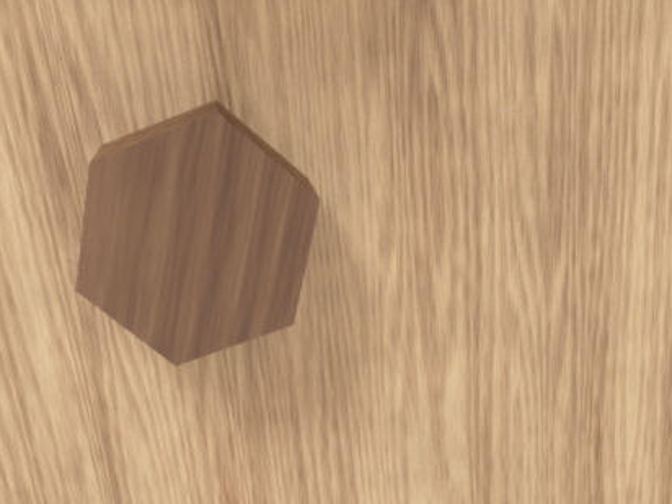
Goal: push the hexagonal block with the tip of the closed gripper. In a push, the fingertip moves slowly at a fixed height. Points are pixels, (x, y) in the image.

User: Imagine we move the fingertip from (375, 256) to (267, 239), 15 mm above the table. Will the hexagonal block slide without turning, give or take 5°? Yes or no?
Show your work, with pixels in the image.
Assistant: In the image, it goes mostly left.
The center of mass is at (195, 232).
The push's line passes through the center of mass.
Pushing left, through the center of mass, slides it with almost no turn.
Answer: Yes
